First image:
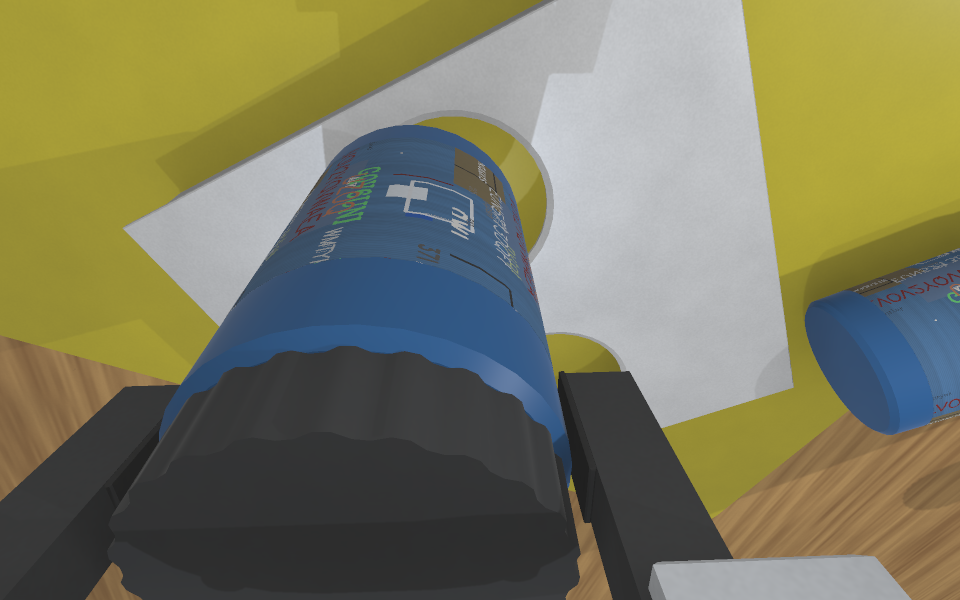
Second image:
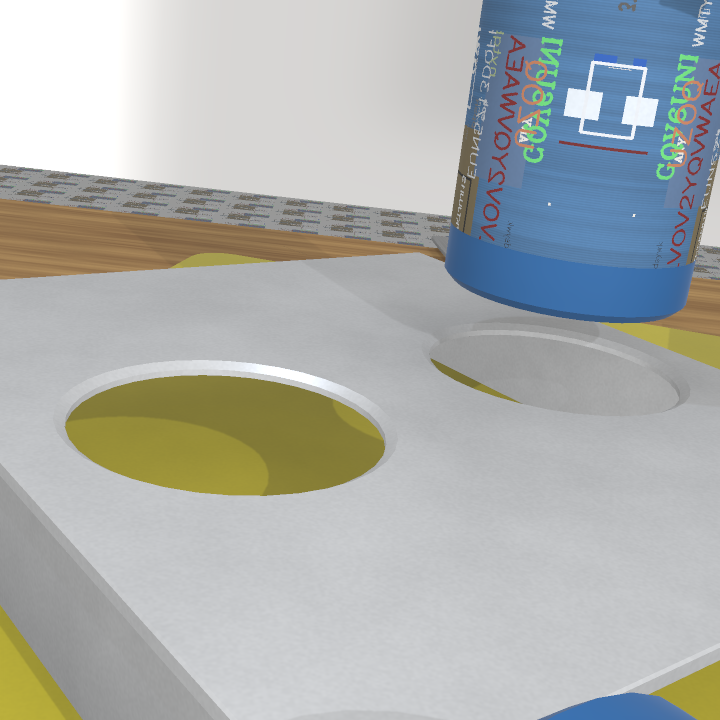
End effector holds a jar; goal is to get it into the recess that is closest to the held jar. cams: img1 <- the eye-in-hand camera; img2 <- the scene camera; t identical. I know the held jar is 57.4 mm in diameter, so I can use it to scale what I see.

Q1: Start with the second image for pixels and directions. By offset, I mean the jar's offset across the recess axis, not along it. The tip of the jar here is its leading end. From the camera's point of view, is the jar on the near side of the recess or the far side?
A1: The far side.

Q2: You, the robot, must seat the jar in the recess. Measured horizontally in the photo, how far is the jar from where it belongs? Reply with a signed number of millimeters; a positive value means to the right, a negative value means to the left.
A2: -1.4 mm

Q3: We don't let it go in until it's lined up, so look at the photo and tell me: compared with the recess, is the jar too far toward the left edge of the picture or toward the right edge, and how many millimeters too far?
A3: Toward the left edge, 1.4 mm

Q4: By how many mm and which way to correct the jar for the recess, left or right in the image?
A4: 1.4 mm right
